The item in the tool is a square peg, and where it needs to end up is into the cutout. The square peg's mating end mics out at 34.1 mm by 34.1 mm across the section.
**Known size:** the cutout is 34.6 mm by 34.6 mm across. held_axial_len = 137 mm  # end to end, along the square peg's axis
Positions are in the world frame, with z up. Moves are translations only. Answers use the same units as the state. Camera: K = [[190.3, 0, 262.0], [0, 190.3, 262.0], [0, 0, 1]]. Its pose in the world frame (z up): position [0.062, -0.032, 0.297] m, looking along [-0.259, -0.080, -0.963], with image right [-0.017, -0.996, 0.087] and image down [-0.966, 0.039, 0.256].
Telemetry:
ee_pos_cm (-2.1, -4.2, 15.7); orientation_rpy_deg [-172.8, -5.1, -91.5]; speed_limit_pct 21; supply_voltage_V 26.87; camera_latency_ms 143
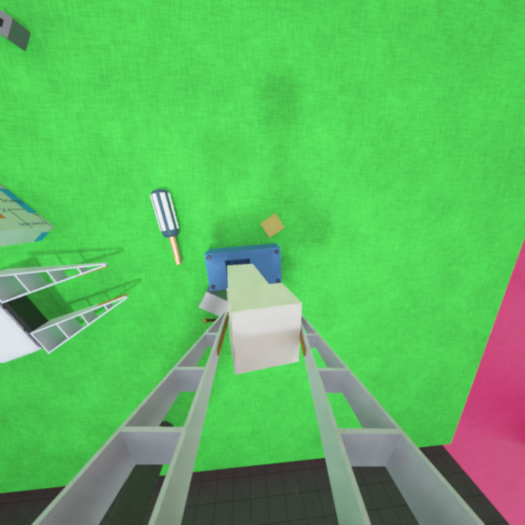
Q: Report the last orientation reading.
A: [-172.8, -5.1, -91.5]
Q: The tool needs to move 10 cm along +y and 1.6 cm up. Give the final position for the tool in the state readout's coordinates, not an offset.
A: (-2.1, 5.8, 17.3)
